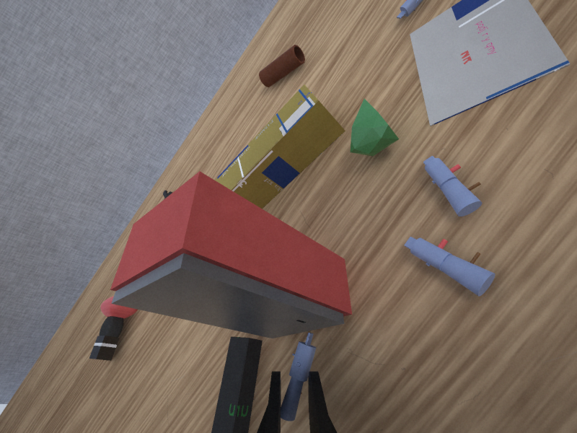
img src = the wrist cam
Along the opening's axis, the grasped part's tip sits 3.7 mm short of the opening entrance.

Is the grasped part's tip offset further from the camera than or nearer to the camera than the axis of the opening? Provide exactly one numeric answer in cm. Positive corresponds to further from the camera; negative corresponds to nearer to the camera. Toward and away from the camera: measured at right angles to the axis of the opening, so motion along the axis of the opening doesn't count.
+0.55
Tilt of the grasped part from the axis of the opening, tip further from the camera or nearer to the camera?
Nearer
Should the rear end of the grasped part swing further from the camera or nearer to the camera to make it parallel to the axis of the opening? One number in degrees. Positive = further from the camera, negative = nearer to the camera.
-17
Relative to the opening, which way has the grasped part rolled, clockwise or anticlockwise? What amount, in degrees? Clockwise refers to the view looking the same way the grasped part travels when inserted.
Hard to tell from this view: somewhere between 40 deg clockwise and 1 deg anticlockwise. I'd look again from closer, or from another side.
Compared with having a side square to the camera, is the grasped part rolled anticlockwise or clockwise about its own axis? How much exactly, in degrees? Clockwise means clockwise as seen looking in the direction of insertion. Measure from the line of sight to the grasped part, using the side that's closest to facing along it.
Can't tell exactly from this view: probably between 1 deg clockwise and 41 deg anticlockwise. A closer look or another angle would help.
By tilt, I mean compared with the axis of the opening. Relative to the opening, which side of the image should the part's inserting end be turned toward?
Left
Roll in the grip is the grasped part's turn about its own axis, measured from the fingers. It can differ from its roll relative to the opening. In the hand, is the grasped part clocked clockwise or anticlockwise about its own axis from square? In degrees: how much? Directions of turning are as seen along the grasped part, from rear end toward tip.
Hard to tell from this view: somewhere between 10 deg anticlockwise and 51 deg anticlockwise. A closer look or another angle would help.
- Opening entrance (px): (301, 321)
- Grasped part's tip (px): (310, 333)
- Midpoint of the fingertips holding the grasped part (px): (294, 389)
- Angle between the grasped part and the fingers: 75 deg
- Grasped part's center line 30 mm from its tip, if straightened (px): (315, 416)
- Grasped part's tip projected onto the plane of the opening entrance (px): (310, 324)
